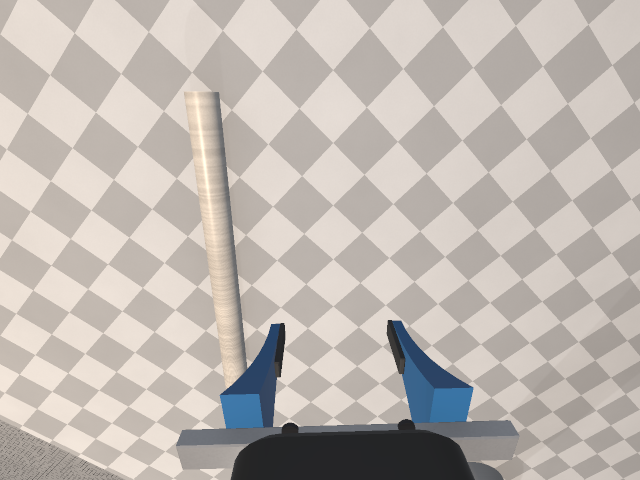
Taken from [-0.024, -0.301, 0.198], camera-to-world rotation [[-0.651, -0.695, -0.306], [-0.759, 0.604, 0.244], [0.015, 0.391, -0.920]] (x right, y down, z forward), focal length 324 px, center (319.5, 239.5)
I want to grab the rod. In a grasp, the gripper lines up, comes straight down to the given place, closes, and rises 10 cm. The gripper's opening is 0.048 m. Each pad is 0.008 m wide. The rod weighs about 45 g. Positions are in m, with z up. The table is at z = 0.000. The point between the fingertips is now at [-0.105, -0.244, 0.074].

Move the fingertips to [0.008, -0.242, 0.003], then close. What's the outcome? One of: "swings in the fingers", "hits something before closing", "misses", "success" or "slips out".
success
